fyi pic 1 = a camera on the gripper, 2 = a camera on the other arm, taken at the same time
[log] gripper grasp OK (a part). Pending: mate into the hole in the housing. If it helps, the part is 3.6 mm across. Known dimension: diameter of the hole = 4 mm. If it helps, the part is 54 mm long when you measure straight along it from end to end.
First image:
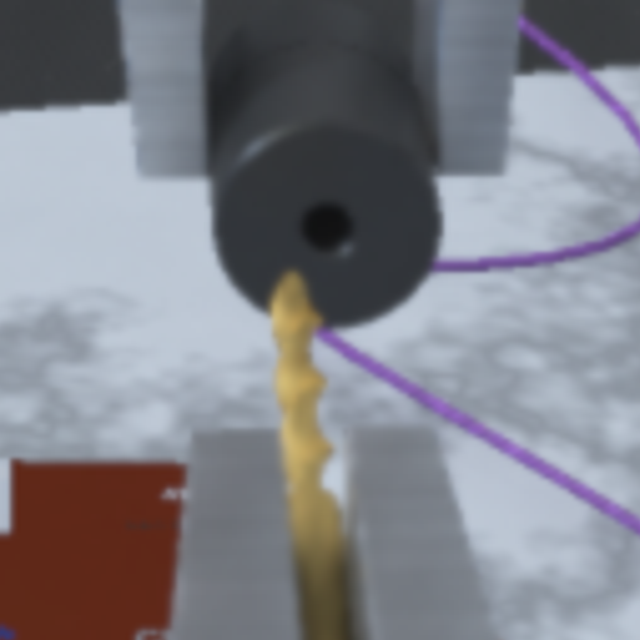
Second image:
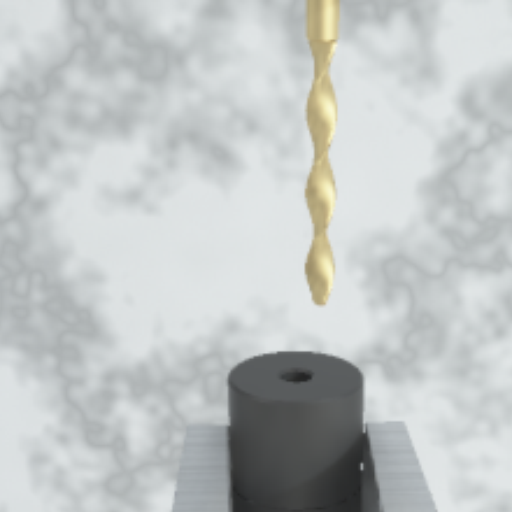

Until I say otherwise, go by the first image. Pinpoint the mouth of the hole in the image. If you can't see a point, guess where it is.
x=328, y=230
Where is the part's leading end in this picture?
x=294, y=295
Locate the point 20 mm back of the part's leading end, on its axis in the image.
x=305, y=430
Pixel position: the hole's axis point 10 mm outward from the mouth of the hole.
x=335, y=292
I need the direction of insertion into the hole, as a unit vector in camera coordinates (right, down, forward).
[-0.12, -0.60, 0.79]
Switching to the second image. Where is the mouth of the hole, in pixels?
x=296, y=375
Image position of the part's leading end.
x=319, y=301
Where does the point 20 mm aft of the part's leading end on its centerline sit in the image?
x=321, y=133
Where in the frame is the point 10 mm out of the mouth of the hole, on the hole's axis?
x=295, y=298
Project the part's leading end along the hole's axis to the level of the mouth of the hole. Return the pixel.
x=319, y=373
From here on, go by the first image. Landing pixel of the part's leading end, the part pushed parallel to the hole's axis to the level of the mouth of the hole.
x=288, y=236
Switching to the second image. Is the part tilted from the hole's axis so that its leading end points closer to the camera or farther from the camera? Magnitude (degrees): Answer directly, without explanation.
1 deg farther
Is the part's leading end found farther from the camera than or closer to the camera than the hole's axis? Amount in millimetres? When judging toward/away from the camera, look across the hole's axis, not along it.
0.6 mm farther
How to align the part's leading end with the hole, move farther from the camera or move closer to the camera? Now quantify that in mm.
0.6 mm closer
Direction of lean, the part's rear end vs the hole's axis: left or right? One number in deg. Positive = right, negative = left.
0
